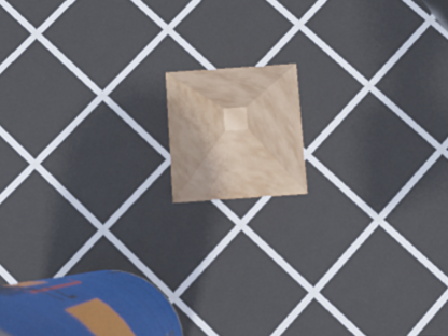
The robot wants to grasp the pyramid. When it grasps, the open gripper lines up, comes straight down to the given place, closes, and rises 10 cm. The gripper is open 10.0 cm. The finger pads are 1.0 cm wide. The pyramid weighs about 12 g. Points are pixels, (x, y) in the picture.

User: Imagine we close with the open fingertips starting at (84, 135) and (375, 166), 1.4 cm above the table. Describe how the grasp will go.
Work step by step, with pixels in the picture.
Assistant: Way in: clear.
The fingers overlap it by 0.7 cm from their tips.
They meet a corner or a slope.
That's too steep for friction to hold.
Answer: It slips out of the fingers as they lift.
